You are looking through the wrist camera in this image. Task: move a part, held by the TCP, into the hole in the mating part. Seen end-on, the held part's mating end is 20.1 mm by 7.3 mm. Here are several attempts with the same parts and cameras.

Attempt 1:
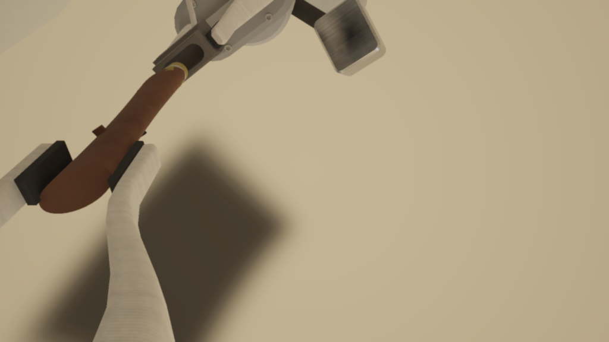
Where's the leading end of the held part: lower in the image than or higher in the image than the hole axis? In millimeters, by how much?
Lower, 3.8 mm
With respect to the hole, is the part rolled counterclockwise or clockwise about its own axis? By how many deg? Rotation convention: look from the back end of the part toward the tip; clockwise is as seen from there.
Clockwise, 4 degrees
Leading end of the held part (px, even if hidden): [166, 78]
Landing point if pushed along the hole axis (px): [171, 72]
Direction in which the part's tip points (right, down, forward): [-0.02, -0.57, 0.82]
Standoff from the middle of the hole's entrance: 8.4 mm

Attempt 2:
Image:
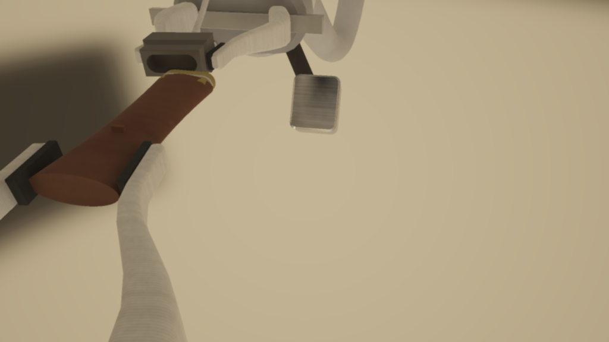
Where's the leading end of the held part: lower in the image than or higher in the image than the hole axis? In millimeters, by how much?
Lower, 3.0 mm
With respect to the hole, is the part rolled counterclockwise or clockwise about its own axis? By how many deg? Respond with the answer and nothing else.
Clockwise, 2 degrees
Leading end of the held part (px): [191, 79]
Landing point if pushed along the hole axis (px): [197, 70]
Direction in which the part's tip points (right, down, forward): [0.12, -0.57, 0.81]
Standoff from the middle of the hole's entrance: 10.0 mm
